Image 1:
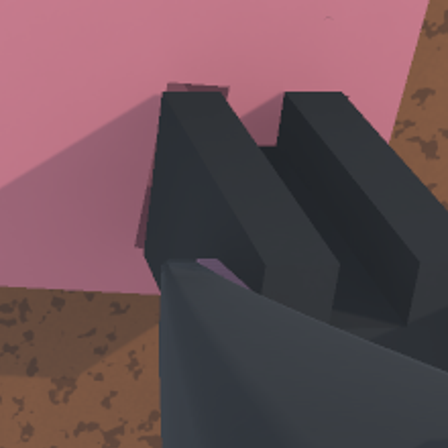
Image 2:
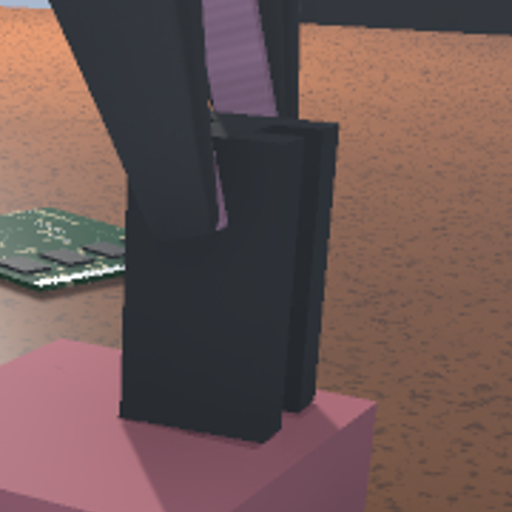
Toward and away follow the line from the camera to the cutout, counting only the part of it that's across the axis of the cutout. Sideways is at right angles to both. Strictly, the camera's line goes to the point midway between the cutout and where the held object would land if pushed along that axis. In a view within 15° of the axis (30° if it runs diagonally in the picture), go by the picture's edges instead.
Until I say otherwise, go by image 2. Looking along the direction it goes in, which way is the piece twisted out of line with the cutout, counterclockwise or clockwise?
It's twisted 4° counterclockwise out of line.
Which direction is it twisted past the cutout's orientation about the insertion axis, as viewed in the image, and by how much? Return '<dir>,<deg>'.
counterclockwise,4
